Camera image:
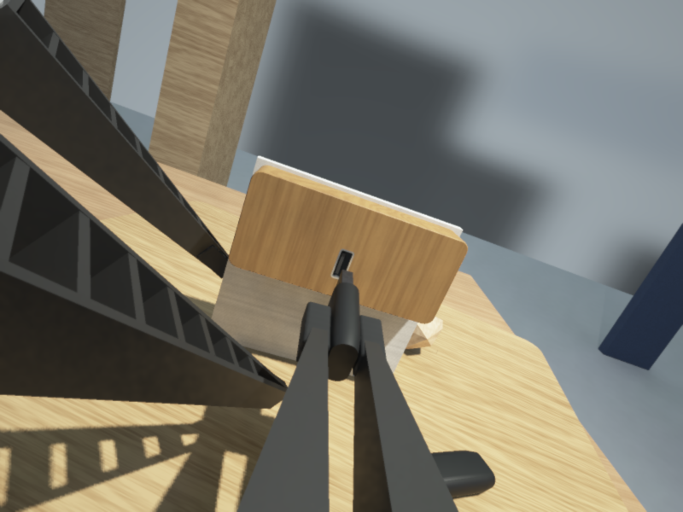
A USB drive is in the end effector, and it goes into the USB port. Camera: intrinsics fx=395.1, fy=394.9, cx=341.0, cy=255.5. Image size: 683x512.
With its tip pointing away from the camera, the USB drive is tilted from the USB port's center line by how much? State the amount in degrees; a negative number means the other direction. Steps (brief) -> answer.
Tip at (343, 283)
30 mm back along its center line: (341, 334)
If it were straight, that would be at (348, 322)
The difference has a component of 12.3 px farther from the camera
At about 2.72 px/mm, that's 12.3 / 2.72 = 4.5 mm
Its rear end leans asin(4.5 / 30) = 9° that way, so its tip points closer to the camera
So: -9

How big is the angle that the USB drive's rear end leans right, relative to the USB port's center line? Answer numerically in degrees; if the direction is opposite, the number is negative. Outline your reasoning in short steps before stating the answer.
Tip at (343, 283)
30 mm back along its center line: (341, 334)
If it were straight, that would be at (348, 322)
The difference has a component of 8.5 px left
At about 3.13 px/mm, that's 8.5 / 3.13 = 2.7 mm
Its rear end leans asin(2.7 / 30) = 5° that way, so its tip points right
So: -5

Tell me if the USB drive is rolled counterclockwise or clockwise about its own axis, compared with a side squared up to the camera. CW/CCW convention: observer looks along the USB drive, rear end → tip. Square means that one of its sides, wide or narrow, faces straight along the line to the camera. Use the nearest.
Clockwise

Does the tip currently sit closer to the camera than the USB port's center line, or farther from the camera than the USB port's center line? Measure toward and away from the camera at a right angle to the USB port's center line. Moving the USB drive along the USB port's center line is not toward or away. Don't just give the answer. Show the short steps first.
Tip at (343, 283), USB port at (342, 264)
Gap along the axis ≈ 15.3 mm
Pushed straight in, it lands at (341, 268)
Its miss has a component of 3.0 px farther from the camera
Scale that way ≈ 2.18 px/mm
Offset = 3.0 / 2.18 = 1.4 mm
So: Farther

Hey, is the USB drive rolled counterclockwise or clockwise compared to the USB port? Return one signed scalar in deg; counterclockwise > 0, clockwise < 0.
3

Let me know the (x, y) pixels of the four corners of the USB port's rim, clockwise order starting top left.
(341, 249), (353, 253), (342, 279), (331, 276)

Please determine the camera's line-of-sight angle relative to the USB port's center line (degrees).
22 degrees

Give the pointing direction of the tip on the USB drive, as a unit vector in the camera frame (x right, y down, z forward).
[0.02, -0.50, 0.87]

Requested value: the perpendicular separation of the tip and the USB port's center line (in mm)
1.5 mm
